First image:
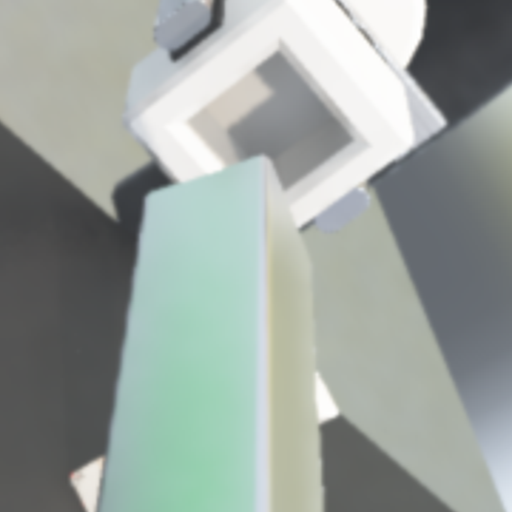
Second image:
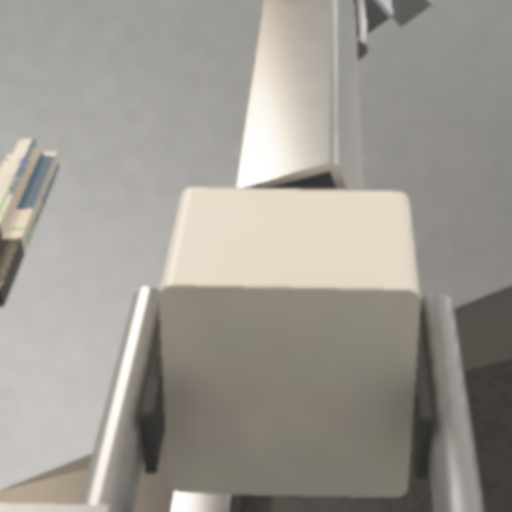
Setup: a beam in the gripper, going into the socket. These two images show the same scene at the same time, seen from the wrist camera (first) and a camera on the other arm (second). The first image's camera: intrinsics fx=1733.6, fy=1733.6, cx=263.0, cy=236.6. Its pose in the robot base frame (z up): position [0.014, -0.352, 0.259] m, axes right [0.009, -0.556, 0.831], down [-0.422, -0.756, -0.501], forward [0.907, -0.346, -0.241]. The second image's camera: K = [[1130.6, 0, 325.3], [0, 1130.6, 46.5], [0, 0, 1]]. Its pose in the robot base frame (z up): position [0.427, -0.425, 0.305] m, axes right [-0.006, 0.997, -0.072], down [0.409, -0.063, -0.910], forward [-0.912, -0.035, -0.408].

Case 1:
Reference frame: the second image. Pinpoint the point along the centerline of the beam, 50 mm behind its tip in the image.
(306, 95)

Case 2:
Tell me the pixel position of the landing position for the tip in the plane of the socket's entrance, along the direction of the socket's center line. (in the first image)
(232, 158)

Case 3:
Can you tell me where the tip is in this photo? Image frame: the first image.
(228, 231)

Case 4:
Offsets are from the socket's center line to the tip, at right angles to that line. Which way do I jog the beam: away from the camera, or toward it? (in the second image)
toward

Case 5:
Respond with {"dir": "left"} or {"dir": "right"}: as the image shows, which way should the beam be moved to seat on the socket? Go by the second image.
{"dir": "left"}

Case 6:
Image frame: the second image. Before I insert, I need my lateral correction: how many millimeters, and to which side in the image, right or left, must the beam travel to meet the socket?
0.9 mm, left

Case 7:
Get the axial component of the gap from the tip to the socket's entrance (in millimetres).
29.4 mm

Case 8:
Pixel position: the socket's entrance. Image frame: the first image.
(268, 135)

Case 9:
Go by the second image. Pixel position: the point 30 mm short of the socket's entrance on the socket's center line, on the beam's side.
(297, 184)

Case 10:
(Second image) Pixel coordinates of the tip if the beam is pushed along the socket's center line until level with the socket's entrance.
(295, 321)

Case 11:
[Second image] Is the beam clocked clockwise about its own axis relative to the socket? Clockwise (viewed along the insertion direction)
yes

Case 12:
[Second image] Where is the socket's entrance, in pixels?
(291, 284)

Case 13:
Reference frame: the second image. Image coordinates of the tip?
(300, 219)

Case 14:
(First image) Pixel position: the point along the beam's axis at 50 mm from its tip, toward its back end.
(220, 398)

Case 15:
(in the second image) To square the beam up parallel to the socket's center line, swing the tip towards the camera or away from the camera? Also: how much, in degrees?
0°
